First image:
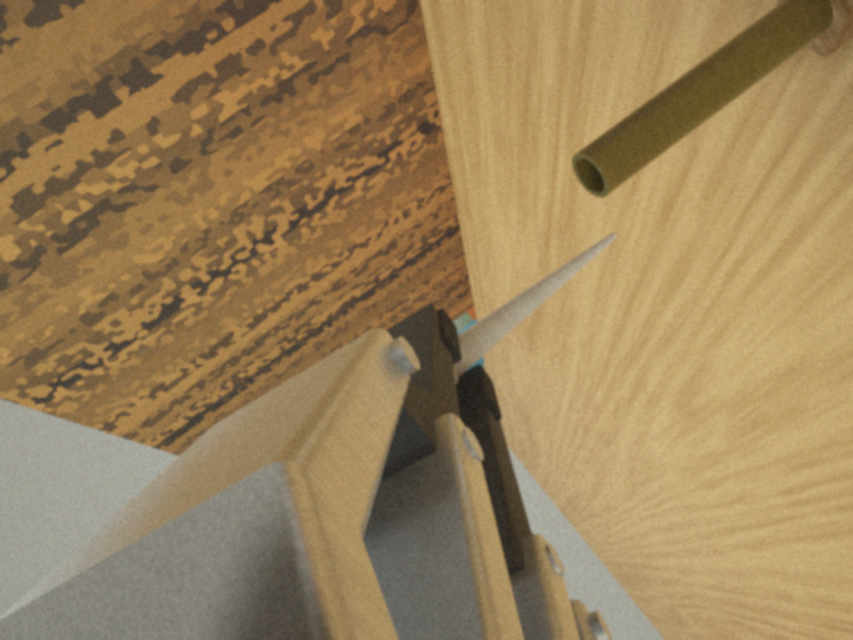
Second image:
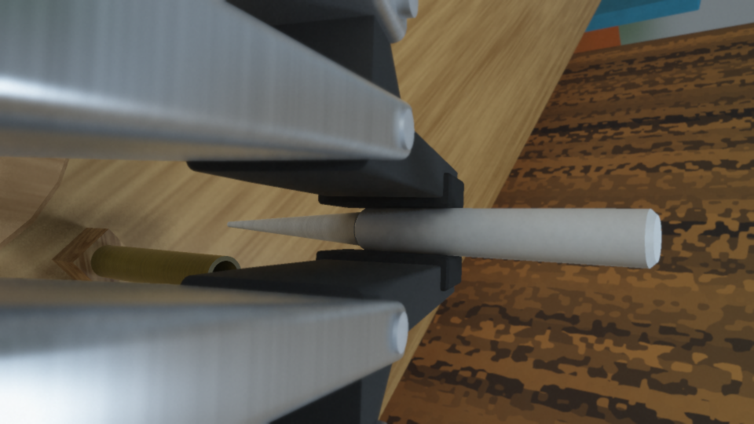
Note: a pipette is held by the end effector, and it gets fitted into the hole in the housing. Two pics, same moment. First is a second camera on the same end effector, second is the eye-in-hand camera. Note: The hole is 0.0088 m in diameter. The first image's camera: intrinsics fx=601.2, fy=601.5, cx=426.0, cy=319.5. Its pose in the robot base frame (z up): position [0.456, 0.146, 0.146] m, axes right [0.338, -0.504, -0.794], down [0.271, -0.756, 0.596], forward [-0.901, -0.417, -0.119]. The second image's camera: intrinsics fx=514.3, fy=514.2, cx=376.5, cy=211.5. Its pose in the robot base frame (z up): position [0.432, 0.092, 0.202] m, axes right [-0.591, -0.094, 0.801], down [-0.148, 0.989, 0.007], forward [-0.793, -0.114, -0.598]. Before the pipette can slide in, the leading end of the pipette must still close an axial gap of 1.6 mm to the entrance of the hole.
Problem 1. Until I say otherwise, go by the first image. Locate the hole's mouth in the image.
(589, 175)
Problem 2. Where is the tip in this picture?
(614, 235)
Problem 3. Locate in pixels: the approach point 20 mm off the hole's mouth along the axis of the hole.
(518, 229)
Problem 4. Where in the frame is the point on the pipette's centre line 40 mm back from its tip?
(474, 342)
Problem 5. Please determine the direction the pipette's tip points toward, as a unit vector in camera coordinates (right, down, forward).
[0.79, -0.60, 0.12]
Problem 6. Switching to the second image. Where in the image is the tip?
(229, 224)
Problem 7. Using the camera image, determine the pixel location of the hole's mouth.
(224, 276)
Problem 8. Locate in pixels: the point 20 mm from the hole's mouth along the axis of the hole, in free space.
(274, 283)
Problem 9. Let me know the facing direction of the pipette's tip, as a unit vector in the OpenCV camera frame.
[-0.80, -0.01, 0.60]
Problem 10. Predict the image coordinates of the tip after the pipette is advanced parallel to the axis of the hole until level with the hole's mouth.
(225, 224)
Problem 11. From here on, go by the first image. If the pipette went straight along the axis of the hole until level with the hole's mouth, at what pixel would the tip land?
(619, 231)
